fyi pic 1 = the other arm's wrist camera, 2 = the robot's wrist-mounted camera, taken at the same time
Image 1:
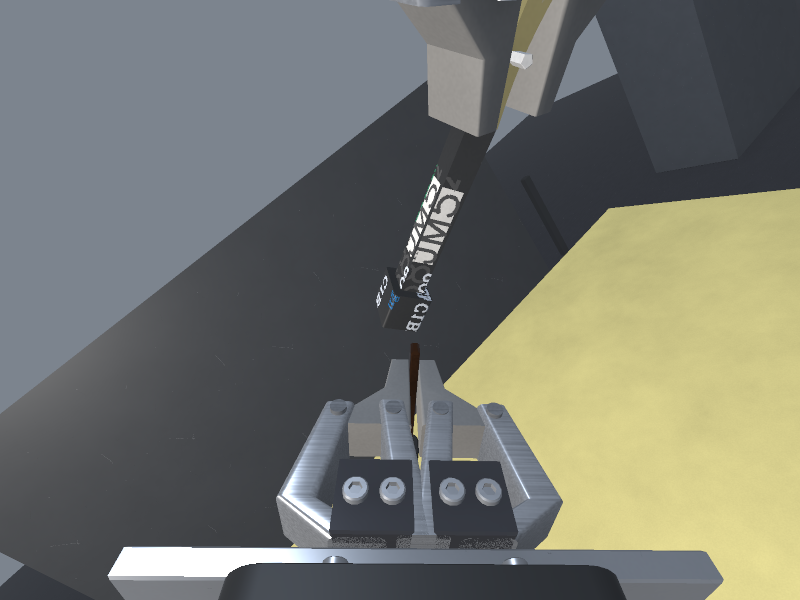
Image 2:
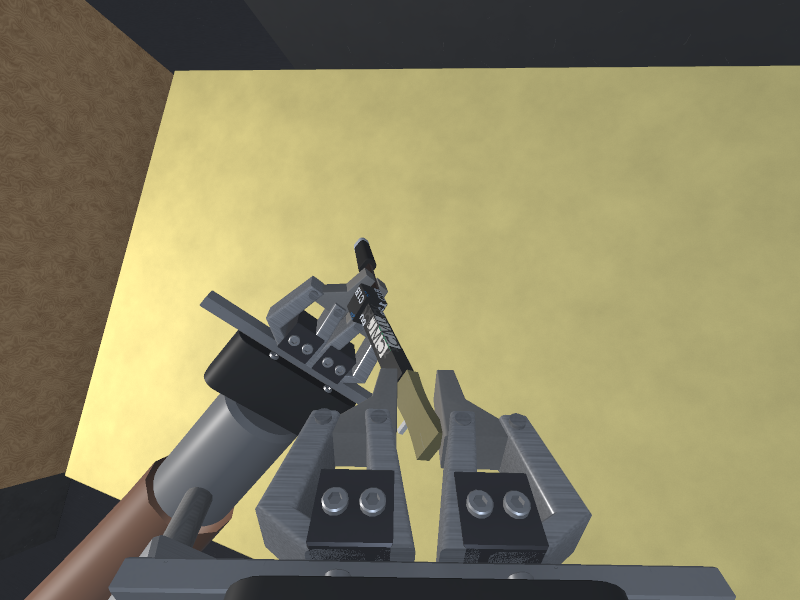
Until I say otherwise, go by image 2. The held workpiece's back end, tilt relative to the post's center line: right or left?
right

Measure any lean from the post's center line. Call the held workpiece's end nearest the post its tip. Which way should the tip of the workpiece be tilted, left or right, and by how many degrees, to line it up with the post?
Right, 7.8 degrees

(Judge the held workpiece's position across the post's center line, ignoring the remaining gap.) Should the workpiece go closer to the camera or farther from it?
Farther

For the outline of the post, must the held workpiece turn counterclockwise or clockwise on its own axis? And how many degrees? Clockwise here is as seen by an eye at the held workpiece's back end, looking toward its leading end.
clockwise, 12.1°

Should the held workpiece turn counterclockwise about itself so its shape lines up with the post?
no

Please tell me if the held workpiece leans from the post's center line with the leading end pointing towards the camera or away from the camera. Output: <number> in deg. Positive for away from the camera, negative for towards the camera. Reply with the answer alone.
-14.7

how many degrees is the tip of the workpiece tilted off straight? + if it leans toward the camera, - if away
+14.7°

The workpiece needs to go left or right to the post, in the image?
Right

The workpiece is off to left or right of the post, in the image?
Left

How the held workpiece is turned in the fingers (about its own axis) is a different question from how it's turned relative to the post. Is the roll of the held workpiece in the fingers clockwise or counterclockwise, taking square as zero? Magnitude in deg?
clockwise, 30.7°
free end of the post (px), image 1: (415, 347)
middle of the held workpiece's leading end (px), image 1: (395, 314)
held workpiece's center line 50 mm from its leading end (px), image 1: (468, 140)
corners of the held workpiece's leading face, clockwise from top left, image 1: (374, 298), (407, 303), (418, 332), (381, 328)
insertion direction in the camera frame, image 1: [-0.04, 0.85, 0.53]
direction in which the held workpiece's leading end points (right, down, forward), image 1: [-0.33, 0.78, 0.54]
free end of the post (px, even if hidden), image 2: (374, 293)
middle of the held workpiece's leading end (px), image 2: (363, 298)
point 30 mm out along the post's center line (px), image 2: (381, 317)
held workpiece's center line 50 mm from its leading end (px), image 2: (399, 374)
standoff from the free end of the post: 13.2 mm
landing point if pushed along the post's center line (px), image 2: (361, 288)
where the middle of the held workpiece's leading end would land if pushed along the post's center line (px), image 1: (394, 350)

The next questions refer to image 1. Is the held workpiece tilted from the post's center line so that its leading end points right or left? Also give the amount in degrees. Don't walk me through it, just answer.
left, 16.5°

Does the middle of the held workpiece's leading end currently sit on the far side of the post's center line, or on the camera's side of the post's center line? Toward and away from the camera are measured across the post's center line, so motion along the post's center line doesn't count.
camera's side

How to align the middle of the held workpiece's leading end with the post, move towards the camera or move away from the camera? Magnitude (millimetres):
away, 2.3 mm

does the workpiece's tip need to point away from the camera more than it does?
no

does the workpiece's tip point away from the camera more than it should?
yes
